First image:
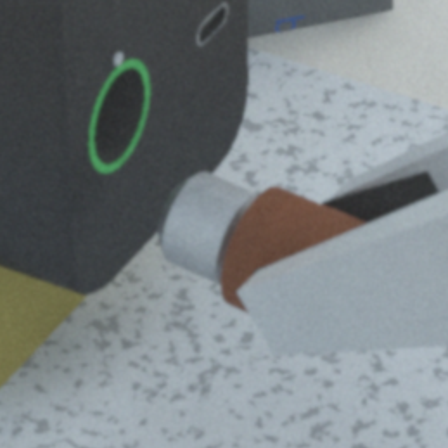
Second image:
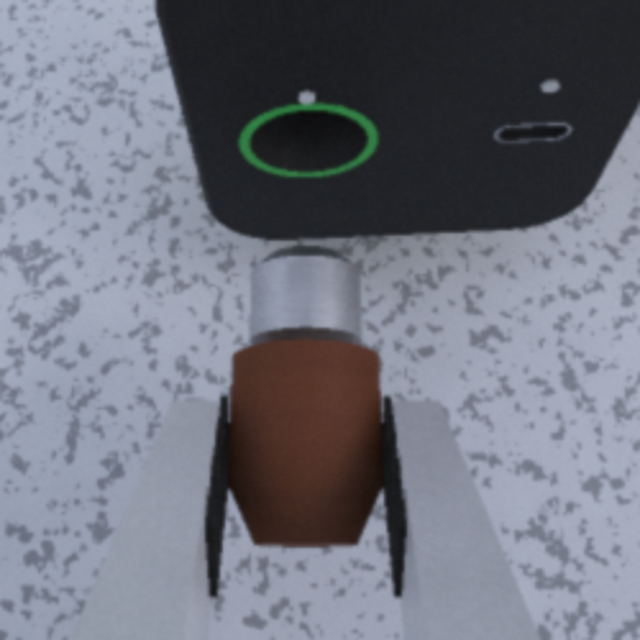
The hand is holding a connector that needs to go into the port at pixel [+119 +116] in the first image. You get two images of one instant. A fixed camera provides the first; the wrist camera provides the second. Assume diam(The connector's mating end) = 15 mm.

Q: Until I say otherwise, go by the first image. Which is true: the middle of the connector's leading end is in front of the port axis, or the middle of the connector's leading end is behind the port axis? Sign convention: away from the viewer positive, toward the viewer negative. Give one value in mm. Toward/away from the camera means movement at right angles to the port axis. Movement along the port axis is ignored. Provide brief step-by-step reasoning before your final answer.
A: The first image: tip at (175, 212), port at (119, 116)
The second image: tip at (305, 258), port at (308, 142)
Let g be the gap along the axis, d the offset away from the first image's camera, and s the offset downward in the first image
s ≈ 11.4 mm
In the first image it looks 12.6 mm out along the axis: 0.9 g + 0.44 d - 0.01 s = 12.6
In the second image it looks -1.2 mm across the axis (right is positive): 0.76 d - 0.65 s = -1.2
Solving: g = 10.1 mm, d = 8.2 mm
Answer: +8.2
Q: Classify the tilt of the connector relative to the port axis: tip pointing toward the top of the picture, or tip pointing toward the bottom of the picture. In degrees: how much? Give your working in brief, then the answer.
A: Tip at (175, 212)
10 mm back along its center line: (231, 236)
If it were straight, that would be at (233, 230)
The difference has a component of 5.6 px toward the bottom of the picture
At about 6.58 px/mm, that's 5.6 / 6.58 = 0.9 mm
Its rear end leans asin(0.9 / 10) = 5° that way, so its tip points toward the top of the picture
Answer: 5° up
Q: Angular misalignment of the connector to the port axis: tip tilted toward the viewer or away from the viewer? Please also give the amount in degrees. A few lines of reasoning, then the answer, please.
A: If it were straight, the connector would be seen about 66° from end-on
It's seen about 67° from end-on
Its rear end leans 67 - 66 = 1° away from the viewer, so its tip points toward the viewer
Answer: 1° toward
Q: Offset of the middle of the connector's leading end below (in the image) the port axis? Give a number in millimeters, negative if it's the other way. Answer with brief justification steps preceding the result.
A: Tip at (175, 212), port at (119, 116)
Gap along the axis ≈ 10.1 mm
Pushed straight in, it lands at (119, 193)
Its miss has a component of 74.2 px toward the bottom of the picture
Scale that way ≈ 6.5 px/mm
Offset = 74.2 / 6.5 = 11.4 mm
Answer: +11.4
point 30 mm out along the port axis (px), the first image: (294, 170)
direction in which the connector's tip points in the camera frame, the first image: [-0.84, -0.36, 0.41]
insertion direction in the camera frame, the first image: [-0.86, -0.28, 0.43]
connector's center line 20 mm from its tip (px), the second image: (305, 404)
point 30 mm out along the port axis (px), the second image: (319, 366)
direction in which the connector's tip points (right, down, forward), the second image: [0.00, -0.92, 0.40]
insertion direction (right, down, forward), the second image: [-0.04, -0.88, 0.47]
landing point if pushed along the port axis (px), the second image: (303, 194)
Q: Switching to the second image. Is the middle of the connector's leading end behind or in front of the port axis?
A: behind
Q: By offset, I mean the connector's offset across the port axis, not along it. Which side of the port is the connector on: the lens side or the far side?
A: the far side
